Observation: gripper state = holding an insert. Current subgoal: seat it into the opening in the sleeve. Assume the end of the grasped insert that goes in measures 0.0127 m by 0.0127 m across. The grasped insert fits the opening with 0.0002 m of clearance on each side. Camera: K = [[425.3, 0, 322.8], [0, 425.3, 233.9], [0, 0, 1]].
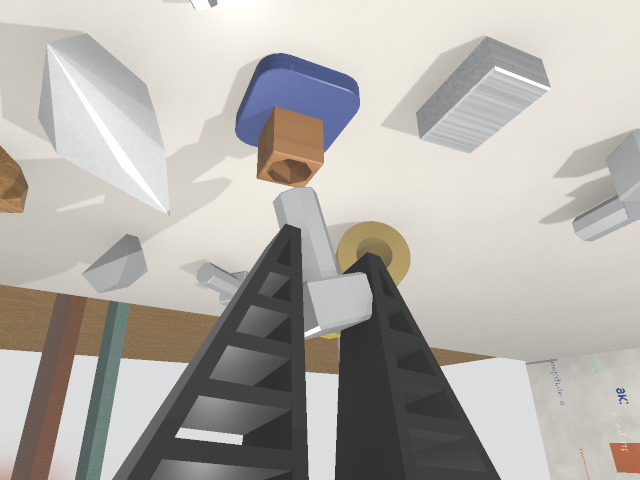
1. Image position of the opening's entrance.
[289, 172]

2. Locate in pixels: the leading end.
[294, 196]

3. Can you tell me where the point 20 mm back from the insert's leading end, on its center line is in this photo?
[311, 258]

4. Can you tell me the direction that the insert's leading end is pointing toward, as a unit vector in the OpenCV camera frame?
[-0.27, -0.92, 0.29]

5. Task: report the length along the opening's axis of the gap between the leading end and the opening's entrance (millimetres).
8.3

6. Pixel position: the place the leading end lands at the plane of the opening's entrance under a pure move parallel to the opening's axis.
[294, 173]

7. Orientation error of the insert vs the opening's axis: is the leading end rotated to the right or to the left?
Left

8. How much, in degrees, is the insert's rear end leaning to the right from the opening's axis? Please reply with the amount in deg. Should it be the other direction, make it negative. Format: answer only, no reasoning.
14.7

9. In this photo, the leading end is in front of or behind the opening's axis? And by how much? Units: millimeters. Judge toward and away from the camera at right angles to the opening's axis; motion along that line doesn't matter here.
0.6 mm behind

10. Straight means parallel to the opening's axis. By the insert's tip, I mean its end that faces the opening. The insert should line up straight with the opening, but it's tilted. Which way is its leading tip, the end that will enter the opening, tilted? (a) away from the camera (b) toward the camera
b
